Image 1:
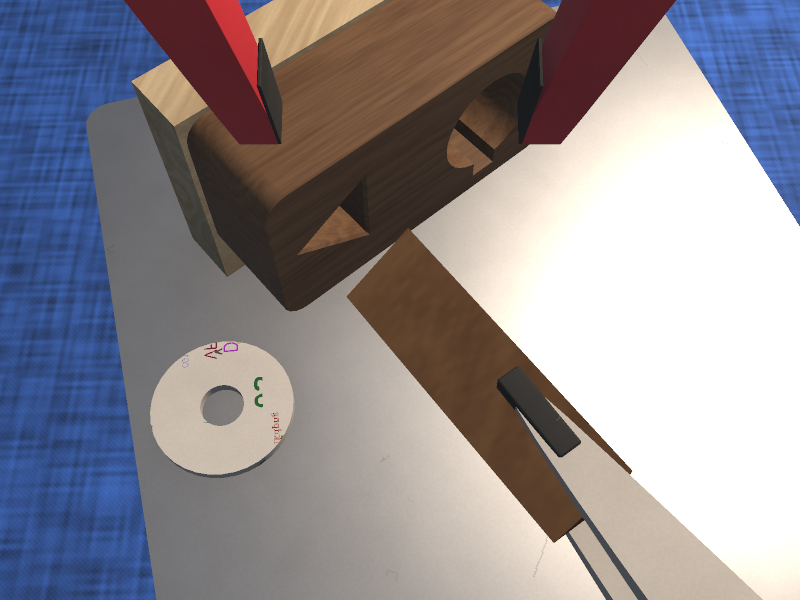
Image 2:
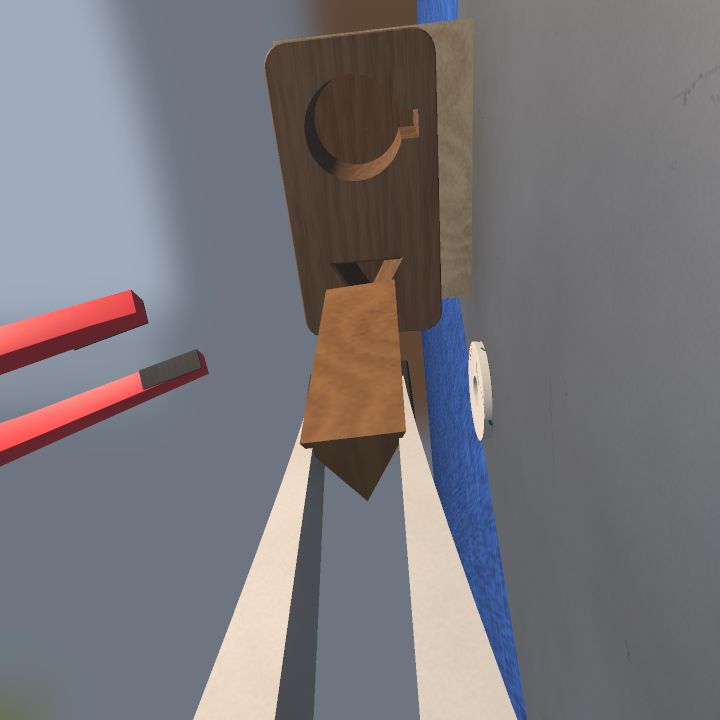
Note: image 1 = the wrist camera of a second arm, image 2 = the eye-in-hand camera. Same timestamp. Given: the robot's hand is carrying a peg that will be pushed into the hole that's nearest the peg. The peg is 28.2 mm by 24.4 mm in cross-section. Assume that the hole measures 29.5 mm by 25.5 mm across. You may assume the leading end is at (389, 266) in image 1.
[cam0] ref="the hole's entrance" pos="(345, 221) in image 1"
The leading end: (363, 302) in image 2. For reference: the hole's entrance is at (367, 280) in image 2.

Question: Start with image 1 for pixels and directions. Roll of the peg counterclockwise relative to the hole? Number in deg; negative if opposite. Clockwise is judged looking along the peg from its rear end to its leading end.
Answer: 4
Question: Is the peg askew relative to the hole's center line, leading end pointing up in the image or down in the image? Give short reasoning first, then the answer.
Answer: Leading end at (389, 266)
30 mm back along its center line: (451, 336)
If it were straight, that would be at (456, 332)
The difference has a component of 5.7 px down in the image
At about 3.43 px/mm, that's 5.7 / 3.43 = 1.7 mm
Its rear end leans asin(1.7 / 30) = 3° that way, so its leading end points up in the image
So: up
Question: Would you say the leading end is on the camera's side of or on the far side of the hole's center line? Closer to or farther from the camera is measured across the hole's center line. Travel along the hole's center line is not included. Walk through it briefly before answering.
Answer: Image 1: leading end at (389, 266), hole at (345, 221)
Image 2: leading end at (363, 302), hole at (367, 280)
Let g be the gap along the axis, d the offset away from image 1's camera, and s the offset downward in image 1
s ≈ 0.1 mm
In image 1 it looks 19.1 mm out along the axis: 0.88 g + 0.47 d = 19.1
In image 2 it looks -1.3 mm across the axis (right is positive): 0.87 d + 0.49 s = -1.3
Solving: g = 22.5 mm, d = -1.6 mm
So: camera's side
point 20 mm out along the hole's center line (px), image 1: (385, 262)
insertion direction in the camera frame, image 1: [-0.65, -0.66, 0.37]
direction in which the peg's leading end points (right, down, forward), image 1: [-0.61, -0.69, 0.39]
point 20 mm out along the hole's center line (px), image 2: (366, 298)
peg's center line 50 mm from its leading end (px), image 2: (360, 371)
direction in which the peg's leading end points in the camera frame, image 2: [0.02, -0.55, 0.83]
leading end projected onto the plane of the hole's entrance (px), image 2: (364, 282)
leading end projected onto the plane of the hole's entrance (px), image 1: (343, 220)
